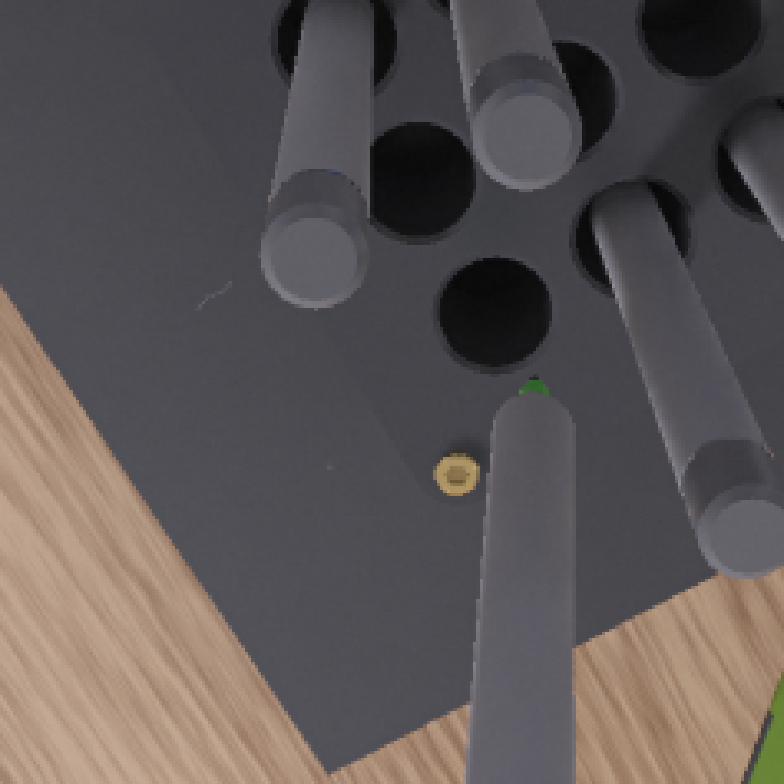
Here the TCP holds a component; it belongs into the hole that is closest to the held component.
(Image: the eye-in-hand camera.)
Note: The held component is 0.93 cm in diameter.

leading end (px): (534, 379)
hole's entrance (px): (495, 314)
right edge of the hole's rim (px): (552, 304)
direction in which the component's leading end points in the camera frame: [0.06, -0.44, 0.89]
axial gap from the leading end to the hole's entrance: 3.2 cm
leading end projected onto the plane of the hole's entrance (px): (520, 303)
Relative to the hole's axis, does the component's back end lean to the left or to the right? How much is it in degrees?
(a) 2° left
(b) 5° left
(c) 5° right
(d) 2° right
b
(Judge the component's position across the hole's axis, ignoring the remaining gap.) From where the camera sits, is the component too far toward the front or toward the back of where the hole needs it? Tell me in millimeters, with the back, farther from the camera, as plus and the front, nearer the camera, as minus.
-1 mm
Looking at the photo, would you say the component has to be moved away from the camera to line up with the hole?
Yes
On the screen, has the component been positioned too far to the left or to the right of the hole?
It has been positioned too far to the right.
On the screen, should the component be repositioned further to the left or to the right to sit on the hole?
It should be repositioned further to the left.
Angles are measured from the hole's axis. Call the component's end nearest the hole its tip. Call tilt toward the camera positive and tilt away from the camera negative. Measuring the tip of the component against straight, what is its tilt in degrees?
+3°
